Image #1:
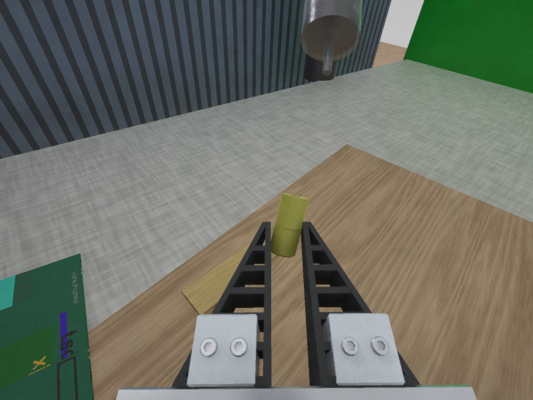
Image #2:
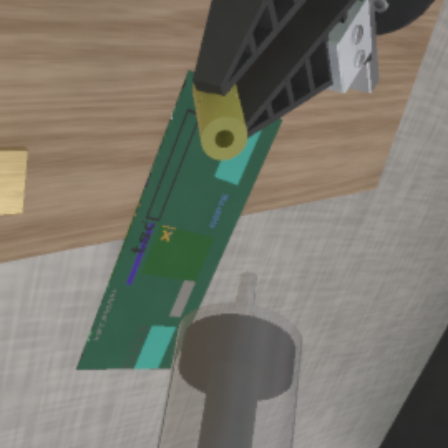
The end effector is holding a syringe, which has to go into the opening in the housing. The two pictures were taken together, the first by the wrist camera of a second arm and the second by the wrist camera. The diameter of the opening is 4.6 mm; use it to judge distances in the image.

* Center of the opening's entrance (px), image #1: (295, 196)
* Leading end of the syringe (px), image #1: (326, 73)
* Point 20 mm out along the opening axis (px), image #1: (306, 146)
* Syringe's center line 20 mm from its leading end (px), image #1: (330, 28)
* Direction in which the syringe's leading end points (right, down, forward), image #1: [-0.11, 0.98, -0.18]
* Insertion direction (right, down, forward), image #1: [-0.22, 0.97, 0.10]
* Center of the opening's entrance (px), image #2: (224, 139)
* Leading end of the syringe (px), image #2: (248, 276)
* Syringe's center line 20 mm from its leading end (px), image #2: (236, 366)
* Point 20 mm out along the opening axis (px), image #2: (234, 189)
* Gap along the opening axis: 48.8 mm
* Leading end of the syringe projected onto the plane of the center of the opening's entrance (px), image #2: (221, 136)
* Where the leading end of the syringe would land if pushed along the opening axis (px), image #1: (297, 196)
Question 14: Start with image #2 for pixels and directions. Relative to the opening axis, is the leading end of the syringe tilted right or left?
Right
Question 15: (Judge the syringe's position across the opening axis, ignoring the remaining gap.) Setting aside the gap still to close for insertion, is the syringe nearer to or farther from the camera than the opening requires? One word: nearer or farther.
nearer
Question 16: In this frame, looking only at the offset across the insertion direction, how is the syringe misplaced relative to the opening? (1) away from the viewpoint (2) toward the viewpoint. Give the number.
2
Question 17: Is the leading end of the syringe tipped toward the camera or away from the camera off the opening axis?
Toward
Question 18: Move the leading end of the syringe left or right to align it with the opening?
Right
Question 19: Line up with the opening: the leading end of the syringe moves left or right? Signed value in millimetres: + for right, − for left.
0.7
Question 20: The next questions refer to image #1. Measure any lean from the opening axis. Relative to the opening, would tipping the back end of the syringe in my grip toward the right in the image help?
Yes
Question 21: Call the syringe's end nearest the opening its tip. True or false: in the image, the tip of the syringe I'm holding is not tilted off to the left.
True
